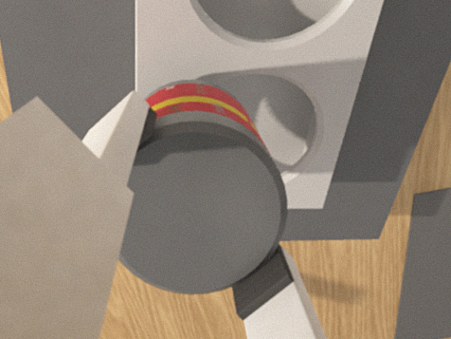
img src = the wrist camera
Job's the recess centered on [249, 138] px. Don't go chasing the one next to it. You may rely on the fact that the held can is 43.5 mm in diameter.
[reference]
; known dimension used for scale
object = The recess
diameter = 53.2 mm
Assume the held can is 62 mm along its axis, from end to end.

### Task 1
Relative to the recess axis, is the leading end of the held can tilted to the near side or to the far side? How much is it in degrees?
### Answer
21° to the far side
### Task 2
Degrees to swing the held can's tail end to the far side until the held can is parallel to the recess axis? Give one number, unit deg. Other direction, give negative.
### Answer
21
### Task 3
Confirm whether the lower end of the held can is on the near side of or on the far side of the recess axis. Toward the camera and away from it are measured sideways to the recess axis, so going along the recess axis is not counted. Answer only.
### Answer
Near side
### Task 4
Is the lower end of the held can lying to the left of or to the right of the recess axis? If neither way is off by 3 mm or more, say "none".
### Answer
Left
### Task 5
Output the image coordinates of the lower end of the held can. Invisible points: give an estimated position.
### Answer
(190, 141)
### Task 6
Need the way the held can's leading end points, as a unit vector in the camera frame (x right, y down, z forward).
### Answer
[-0.02, -0.28, 0.96]
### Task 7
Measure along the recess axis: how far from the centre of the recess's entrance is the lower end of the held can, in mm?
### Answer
13.4 mm
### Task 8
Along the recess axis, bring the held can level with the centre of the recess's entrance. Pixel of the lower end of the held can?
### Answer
(187, 119)
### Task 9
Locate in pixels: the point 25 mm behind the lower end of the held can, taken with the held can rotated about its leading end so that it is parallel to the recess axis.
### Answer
(196, 191)
